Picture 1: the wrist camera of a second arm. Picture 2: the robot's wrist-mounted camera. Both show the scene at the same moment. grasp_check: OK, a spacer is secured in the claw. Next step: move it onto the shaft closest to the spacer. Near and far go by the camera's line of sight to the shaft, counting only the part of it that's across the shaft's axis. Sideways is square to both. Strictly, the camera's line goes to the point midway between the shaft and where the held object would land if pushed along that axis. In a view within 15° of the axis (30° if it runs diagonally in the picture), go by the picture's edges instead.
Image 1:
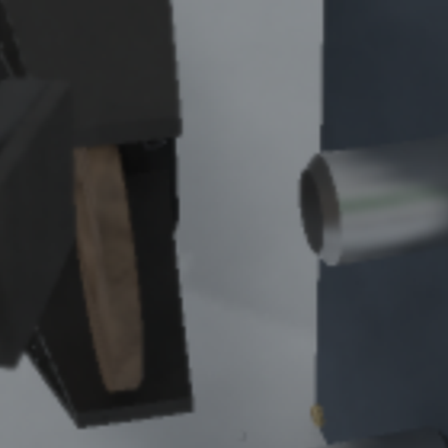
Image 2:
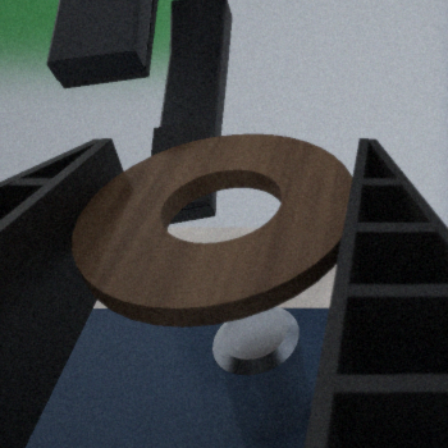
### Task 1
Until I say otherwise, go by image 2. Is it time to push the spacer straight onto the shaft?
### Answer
Yes. It's lined up and straight, so push it straight on.
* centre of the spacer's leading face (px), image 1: (115, 236)
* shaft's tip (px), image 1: (311, 212)
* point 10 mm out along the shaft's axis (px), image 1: (243, 221)
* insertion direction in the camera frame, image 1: [0.96, -0.09, 0.26]
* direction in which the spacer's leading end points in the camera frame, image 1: [0.96, -0.09, 0.26]
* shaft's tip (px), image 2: (254, 331)
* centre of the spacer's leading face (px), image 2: (227, 222)
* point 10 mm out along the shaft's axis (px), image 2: (246, 296)
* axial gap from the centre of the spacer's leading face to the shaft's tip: 28 mm
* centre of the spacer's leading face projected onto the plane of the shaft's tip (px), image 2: (254, 333)
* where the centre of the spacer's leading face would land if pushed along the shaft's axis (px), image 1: (310, 210)
